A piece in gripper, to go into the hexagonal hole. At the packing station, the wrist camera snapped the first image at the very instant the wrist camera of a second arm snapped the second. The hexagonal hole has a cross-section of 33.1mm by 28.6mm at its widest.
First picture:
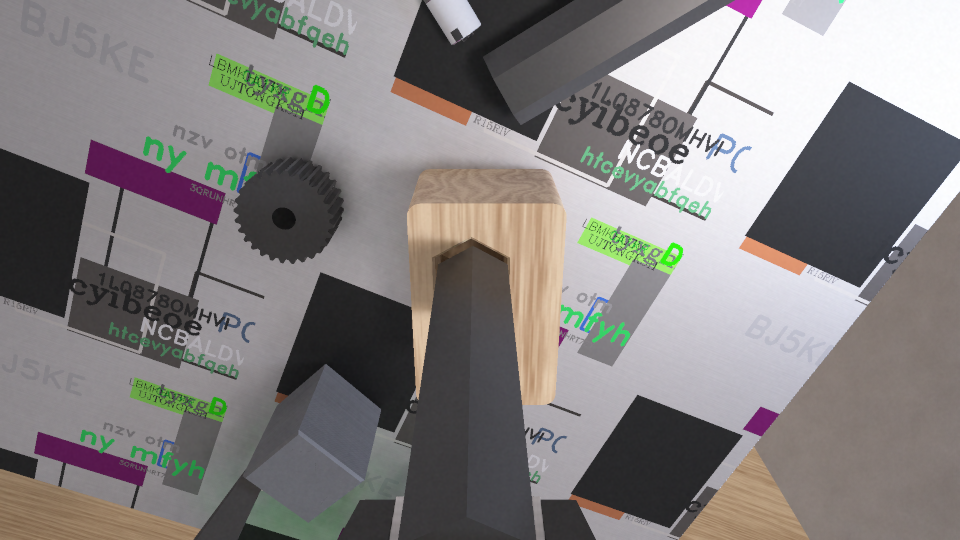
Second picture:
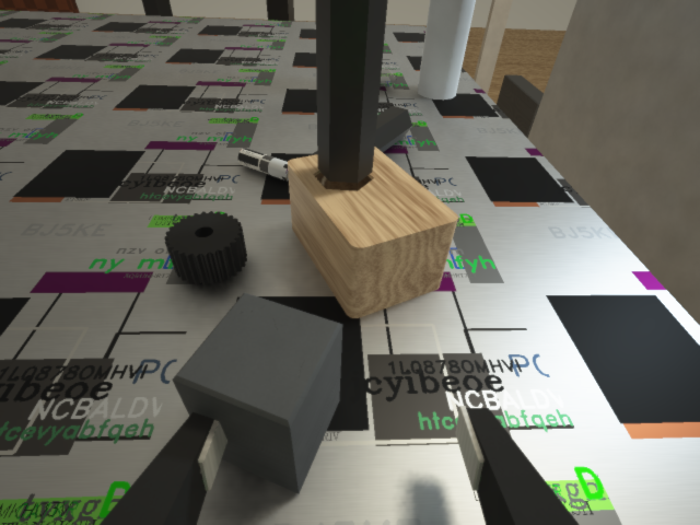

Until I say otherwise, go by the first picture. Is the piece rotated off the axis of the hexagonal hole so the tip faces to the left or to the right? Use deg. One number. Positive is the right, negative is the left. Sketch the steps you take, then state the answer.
Tip at (472, 282)
50 mm back along its center line: (471, 351)
If it were straight, that would be at (471, 350)
The difference has a component of 0.3 px to the right
At about 3.13 px/mm, that's 0.3 / 3.13 = 0.1 mm
Its back end leans asin(0.1 / 50) = 0° that way
Answer: 0

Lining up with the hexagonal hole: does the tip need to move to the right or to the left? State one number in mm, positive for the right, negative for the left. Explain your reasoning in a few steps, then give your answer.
Tip at (472, 282), hexagonal hole at (471, 277)
Gap along the axis ≈ 3.8 mm
Pushed straight in, it lands at (473, 278)
Its miss has a component of 1.8 px to the right
Scale that way ≈ 2.51 px/mm
Offset = 1.8 / 2.51 = 0.7 mm
Answer: -0.7
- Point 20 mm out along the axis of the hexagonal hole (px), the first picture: (470, 301)
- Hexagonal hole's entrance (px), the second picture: (343, 176)
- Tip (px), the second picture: (345, 170)
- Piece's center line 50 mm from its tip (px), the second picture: (348, 76)
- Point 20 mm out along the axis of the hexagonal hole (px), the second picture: (344, 143)
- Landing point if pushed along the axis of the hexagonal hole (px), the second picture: (344, 176)

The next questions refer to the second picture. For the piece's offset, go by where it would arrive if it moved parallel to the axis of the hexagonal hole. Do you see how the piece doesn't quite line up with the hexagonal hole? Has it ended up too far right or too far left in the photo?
It's ended up too far right.

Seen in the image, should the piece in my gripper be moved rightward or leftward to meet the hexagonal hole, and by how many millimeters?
Leftward, 0.7 mm
